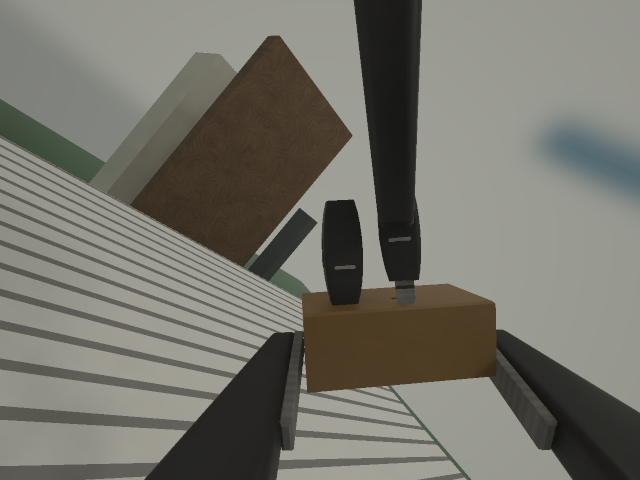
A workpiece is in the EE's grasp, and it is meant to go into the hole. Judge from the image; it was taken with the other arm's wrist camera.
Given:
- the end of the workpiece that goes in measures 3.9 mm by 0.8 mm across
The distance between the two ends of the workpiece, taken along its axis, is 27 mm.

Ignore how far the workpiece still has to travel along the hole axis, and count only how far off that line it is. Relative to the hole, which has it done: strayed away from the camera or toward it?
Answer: toward
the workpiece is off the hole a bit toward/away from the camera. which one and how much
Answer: toward, 6.3 mm
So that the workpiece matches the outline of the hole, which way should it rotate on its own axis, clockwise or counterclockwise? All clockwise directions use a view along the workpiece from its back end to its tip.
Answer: Counterclockwise
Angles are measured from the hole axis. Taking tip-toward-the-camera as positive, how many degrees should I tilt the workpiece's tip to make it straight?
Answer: -11 degrees
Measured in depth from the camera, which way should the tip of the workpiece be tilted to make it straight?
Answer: Away from the camera
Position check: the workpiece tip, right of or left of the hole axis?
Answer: Right
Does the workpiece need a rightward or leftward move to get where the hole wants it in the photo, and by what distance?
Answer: Leftward, 1.2 mm
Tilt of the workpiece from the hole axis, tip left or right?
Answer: Right
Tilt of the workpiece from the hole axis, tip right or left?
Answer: Right
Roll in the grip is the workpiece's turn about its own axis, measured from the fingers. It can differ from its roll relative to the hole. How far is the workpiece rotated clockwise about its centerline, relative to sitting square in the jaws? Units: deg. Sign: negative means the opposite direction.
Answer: -1
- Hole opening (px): (400, 297)
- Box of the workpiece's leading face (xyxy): [398, 303, 414, 304]
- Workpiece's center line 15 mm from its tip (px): (399, 233)
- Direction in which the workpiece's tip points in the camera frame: [0.05, 0.99, -0.15]
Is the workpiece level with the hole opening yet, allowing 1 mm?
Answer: Yes
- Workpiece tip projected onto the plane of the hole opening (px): (406, 305)
